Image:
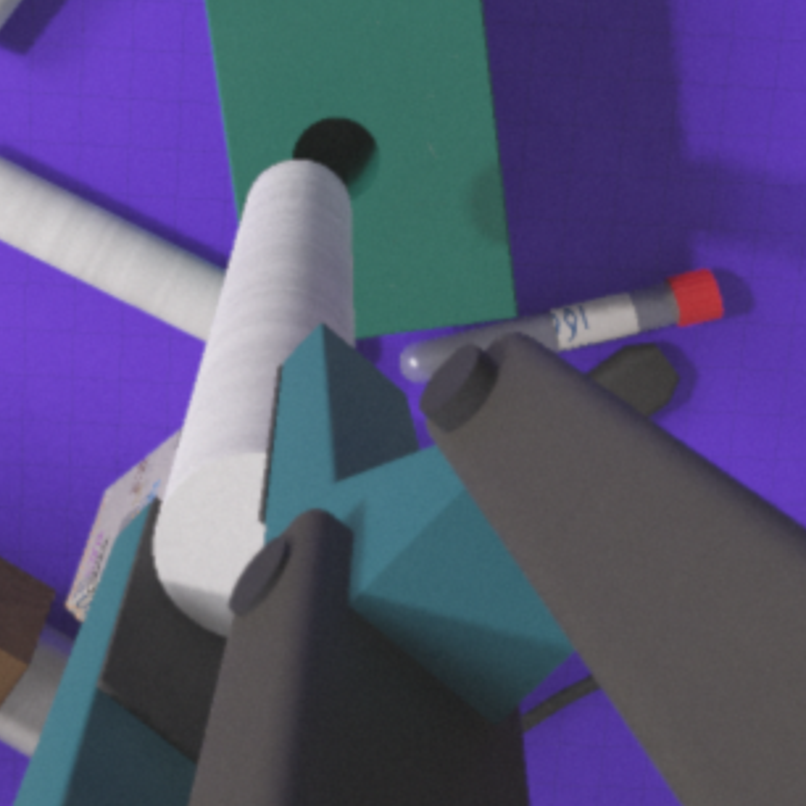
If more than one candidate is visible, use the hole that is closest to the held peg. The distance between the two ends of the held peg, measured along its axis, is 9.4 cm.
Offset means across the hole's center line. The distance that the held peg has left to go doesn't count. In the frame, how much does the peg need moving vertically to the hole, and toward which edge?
1.4 mm, toward the bottom edge

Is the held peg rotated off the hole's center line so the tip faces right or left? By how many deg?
1° right

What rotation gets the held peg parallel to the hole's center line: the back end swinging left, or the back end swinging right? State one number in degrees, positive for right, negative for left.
1

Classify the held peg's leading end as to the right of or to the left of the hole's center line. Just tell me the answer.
Left

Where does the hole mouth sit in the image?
[336, 160]

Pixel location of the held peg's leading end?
[298, 211]

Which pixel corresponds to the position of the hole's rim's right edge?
[380, 160]

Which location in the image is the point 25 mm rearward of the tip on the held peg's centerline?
[292, 263]

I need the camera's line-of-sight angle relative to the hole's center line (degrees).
13

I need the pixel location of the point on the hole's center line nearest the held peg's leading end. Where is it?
[340, 219]

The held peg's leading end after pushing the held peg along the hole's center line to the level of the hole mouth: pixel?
[302, 153]

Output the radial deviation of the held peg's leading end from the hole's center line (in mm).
6.6
